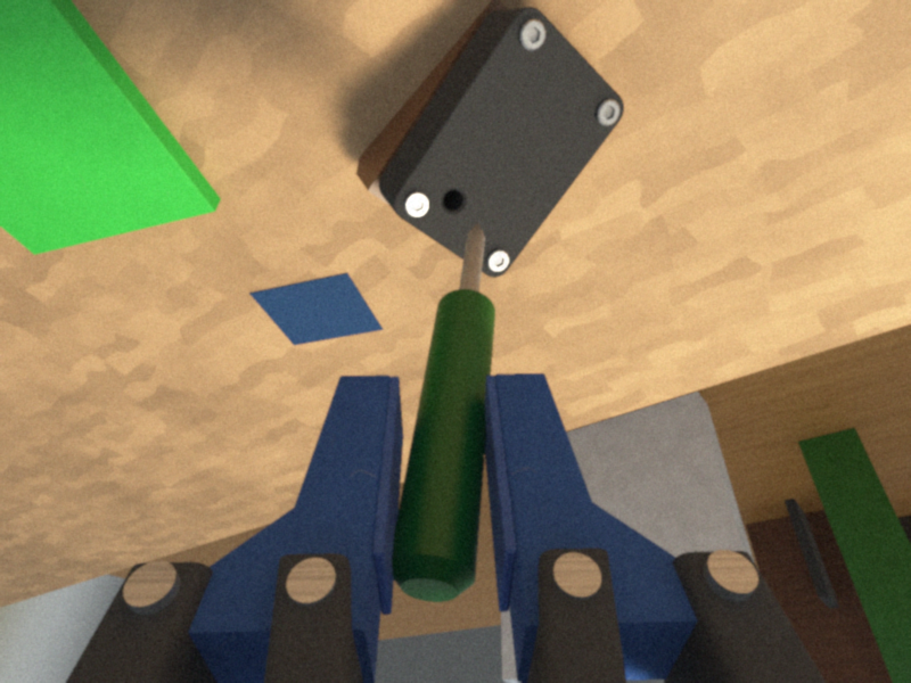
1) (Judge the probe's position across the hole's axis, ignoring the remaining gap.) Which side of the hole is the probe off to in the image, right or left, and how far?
Left, 2.7 mm
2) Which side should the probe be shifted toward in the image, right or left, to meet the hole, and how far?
Right, 2.7 mm
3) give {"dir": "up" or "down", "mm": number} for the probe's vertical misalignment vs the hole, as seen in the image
{"dir": "up", "mm": 1.9}
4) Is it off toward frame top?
Yes
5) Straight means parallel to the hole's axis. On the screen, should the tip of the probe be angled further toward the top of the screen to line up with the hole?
No
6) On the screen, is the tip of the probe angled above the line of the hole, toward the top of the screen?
Yes
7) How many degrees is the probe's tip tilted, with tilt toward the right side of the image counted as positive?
22°
